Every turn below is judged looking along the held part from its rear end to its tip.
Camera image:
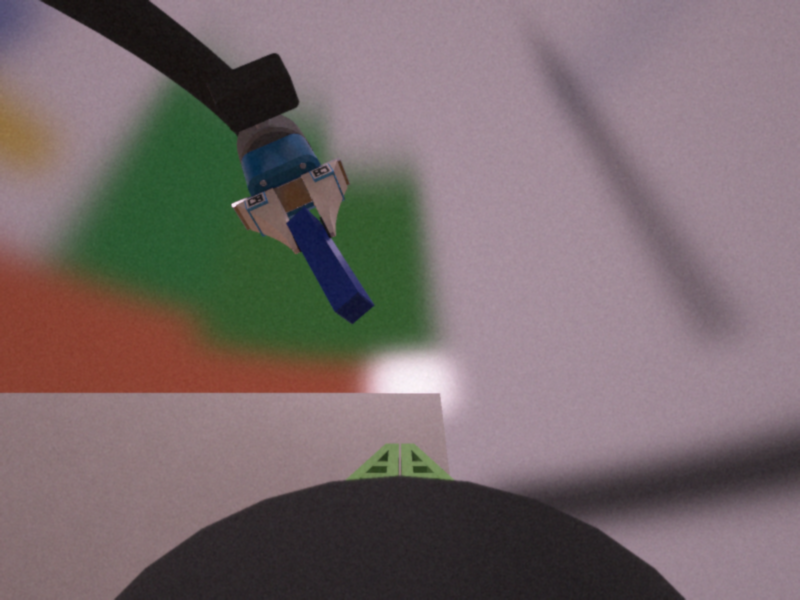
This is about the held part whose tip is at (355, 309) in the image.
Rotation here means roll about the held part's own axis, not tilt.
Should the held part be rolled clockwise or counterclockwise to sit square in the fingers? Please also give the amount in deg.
Counterclockwise, 18°
